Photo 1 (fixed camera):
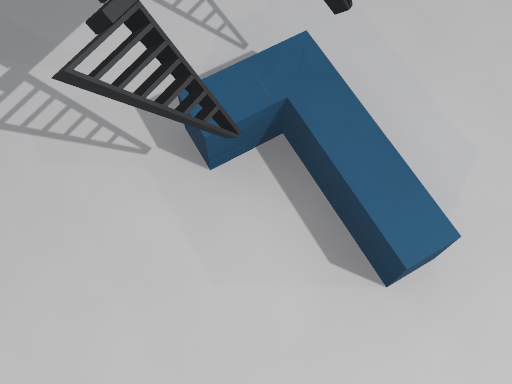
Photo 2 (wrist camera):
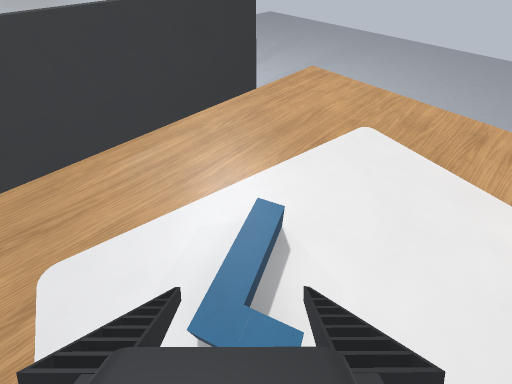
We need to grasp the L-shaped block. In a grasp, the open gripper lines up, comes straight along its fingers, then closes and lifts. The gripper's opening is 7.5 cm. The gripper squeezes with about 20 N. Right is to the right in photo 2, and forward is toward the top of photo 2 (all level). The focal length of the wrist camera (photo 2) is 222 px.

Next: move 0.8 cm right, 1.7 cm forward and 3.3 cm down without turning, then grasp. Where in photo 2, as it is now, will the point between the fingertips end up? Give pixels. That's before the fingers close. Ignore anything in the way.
(255, 283)

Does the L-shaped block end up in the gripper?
No
